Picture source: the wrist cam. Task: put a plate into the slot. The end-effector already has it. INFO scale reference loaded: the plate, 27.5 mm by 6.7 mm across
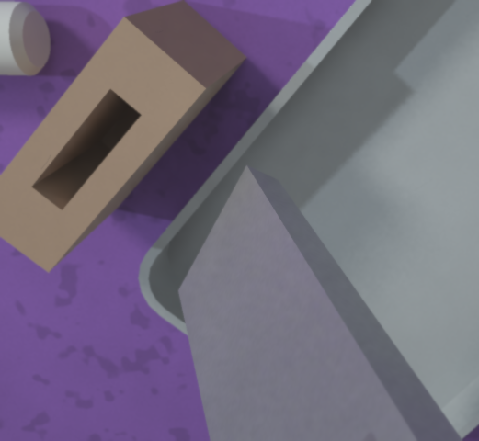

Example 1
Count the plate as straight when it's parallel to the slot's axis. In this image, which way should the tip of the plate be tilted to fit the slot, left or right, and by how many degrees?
Right, 21.8 degrees
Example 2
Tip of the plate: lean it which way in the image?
Right
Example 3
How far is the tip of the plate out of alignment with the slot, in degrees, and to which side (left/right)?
21.8 degrees, left
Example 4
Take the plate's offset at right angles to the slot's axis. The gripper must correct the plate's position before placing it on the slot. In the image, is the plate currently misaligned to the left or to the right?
To the right
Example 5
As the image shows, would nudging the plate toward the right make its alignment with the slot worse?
Yes
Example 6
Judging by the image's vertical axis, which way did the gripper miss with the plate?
Down
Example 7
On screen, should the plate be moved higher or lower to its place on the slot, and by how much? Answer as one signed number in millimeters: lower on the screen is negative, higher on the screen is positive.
+11.8 mm
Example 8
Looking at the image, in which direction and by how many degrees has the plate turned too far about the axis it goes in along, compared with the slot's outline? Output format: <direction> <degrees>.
counterclockwise 11.3
